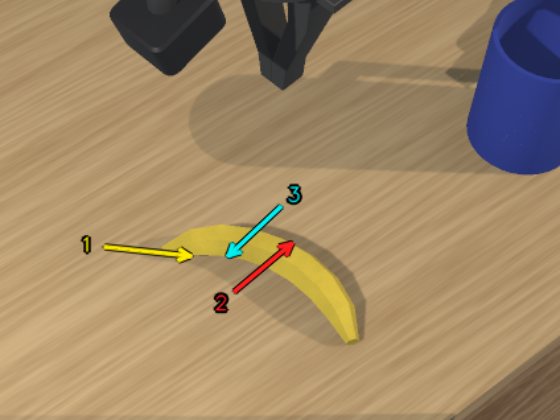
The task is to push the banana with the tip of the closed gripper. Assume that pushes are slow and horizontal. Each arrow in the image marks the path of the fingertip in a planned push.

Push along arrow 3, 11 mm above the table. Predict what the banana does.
It slides, and turns counterclockwise by about 30° (seen from above).
